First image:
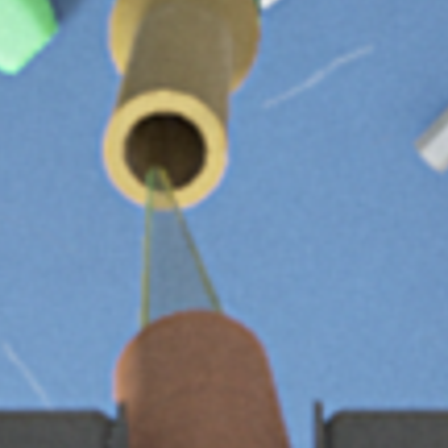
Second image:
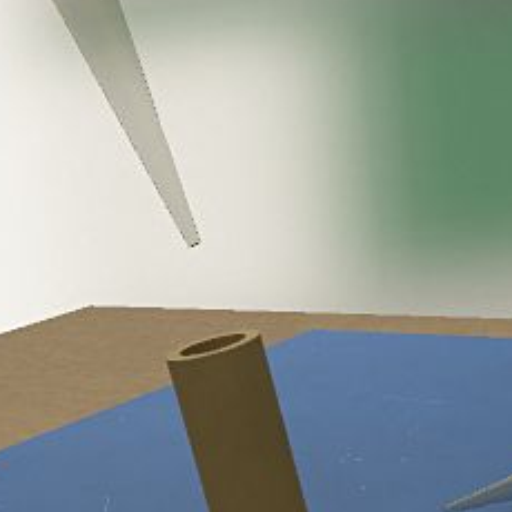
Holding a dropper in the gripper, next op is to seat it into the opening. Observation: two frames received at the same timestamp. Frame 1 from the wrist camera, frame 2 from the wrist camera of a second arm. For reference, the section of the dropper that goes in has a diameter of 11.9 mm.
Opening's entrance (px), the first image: [165, 151]
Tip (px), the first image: [156, 176]
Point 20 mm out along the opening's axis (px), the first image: [157, 196]
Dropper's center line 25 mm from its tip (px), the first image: [170, 256]
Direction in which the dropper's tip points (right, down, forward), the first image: [-0.12, -0.43, 0.90]
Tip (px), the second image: [194, 244]
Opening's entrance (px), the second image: [212, 344]
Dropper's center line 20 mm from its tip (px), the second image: [147, 138]
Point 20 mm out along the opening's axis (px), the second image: [182, 236]
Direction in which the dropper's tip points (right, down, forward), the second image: [0.42, 0.88, 0.22]
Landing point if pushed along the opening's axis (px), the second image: [221, 343]
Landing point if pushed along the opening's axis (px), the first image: [163, 136]

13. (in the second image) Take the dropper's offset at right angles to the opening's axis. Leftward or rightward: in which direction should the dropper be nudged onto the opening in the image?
Leftward

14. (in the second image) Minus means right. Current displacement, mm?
-1.6 mm

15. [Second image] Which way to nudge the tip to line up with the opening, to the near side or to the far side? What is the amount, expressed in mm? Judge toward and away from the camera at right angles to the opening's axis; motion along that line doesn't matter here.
1.5 mm to the far side

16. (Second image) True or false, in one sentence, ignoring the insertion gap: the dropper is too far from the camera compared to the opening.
False, it is not too far from the camera.

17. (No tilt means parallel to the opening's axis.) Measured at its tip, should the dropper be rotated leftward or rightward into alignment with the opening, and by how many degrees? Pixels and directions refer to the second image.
Leftward, 8°

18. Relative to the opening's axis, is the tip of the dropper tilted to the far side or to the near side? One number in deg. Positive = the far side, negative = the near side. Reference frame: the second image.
+1

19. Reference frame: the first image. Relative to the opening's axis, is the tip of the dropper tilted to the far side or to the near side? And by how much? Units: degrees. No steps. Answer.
3 deg to the near side

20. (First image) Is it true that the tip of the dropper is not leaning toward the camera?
No
